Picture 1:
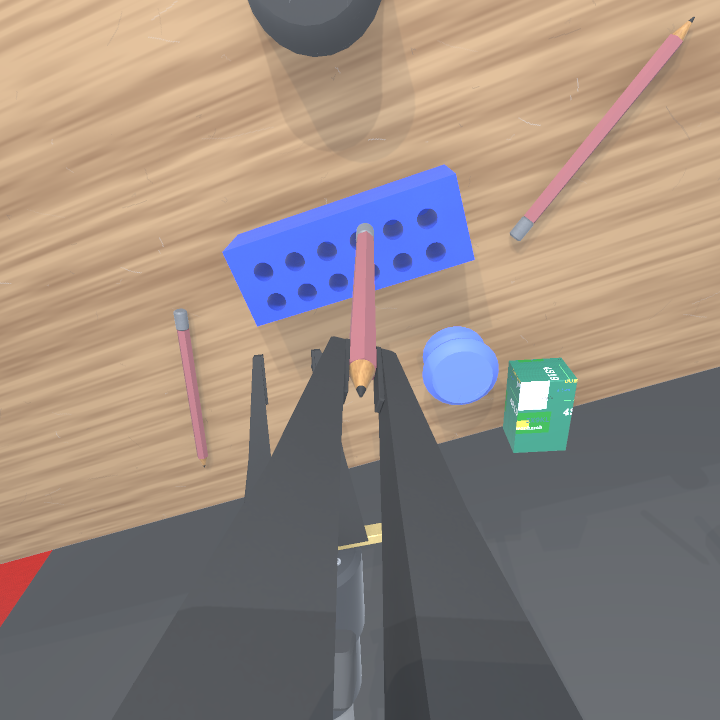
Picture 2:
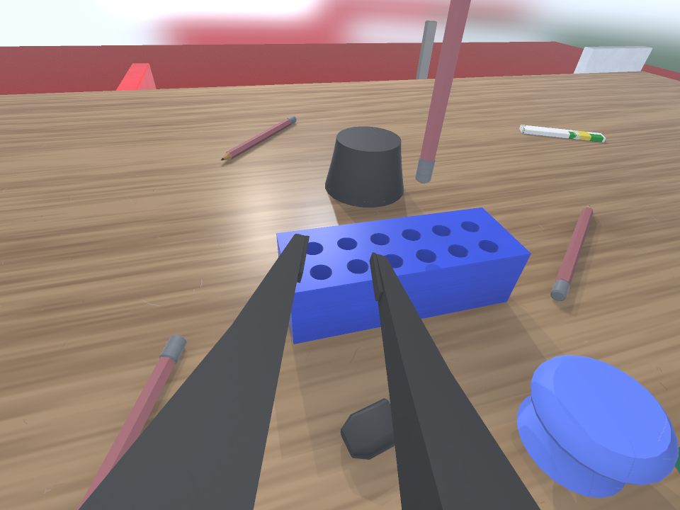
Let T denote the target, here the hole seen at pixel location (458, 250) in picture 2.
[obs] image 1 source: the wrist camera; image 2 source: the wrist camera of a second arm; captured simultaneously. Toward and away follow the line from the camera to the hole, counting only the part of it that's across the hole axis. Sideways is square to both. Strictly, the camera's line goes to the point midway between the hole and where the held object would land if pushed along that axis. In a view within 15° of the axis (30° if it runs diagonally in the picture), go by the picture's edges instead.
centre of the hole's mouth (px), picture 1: (402, 262)
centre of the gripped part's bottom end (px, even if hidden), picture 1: (365, 231)
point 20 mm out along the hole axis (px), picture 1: (405, 274)
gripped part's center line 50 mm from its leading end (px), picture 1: (364, 270)
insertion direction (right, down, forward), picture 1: [0.00, -0.48, 0.88]
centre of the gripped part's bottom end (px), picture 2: (422, 180)
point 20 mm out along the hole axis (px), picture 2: (468, 219)
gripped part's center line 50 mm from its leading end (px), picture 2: (443, 79)
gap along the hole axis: 27.6 mm
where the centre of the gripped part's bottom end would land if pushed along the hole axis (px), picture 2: (413, 222)
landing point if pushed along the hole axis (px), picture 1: (364, 218)

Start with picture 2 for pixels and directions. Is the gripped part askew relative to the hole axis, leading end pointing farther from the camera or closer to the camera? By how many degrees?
farther, 3.4°

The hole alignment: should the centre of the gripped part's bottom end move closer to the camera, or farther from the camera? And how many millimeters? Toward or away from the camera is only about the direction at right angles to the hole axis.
closer, 16.6 mm

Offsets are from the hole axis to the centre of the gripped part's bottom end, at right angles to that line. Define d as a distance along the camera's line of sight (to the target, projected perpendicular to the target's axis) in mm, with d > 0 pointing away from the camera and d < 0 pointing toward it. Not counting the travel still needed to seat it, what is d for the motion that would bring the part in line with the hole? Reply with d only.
-16.6

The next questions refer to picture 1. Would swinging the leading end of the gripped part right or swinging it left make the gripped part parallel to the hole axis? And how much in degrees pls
left, 1.4°

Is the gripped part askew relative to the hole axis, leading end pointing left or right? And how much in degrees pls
right, 1.4°

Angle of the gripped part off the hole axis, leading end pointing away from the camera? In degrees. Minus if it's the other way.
-3.1

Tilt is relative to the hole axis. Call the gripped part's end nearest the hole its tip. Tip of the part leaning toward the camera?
Yes
